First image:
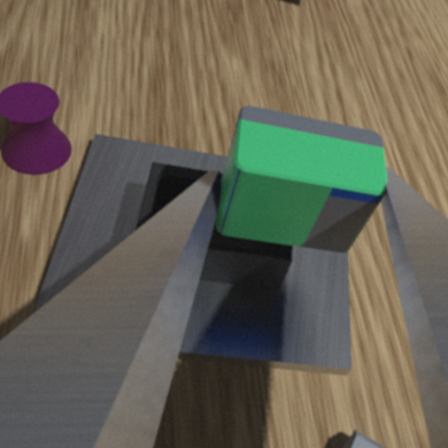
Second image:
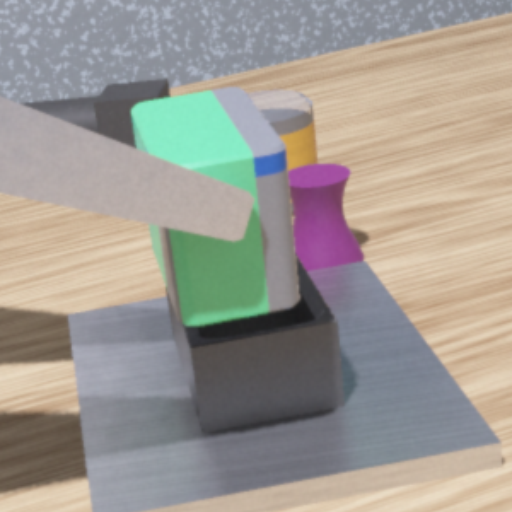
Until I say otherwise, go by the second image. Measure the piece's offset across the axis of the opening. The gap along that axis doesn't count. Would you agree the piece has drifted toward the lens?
Yes

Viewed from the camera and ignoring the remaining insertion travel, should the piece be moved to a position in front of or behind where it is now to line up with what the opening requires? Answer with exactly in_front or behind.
behind

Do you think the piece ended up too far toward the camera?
Yes

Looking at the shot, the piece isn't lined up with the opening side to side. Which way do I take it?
Right

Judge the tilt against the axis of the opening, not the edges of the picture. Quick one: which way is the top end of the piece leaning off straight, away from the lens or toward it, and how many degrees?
Toward the lens, 2°

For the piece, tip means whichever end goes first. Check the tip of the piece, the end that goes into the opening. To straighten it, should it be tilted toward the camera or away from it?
Toward the camera
